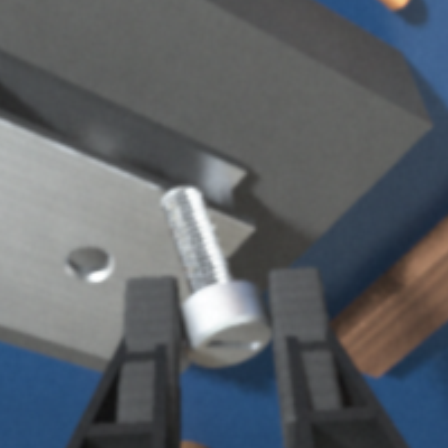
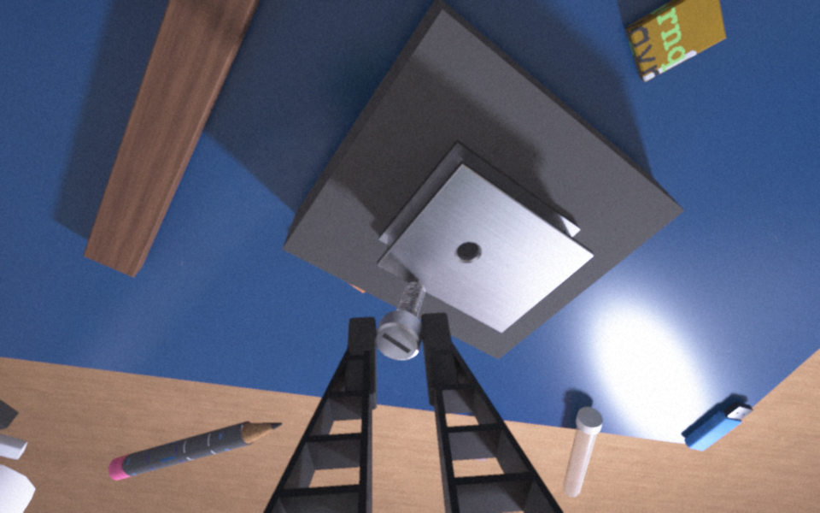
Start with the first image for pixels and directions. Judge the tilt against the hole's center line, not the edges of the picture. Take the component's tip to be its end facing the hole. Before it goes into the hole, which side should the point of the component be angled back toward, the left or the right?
It should be angled back toward the right.
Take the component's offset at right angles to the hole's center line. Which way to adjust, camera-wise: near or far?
Far.
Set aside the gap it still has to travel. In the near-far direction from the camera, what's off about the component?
It's too near the camera.
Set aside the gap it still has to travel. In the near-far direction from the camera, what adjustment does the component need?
Move it farther from the camera.
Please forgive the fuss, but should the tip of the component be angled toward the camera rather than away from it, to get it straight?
No
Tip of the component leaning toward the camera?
Yes
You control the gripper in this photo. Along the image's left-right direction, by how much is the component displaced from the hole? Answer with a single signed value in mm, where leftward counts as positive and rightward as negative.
-18.0 mm
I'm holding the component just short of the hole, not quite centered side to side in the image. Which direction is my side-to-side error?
Rightward.
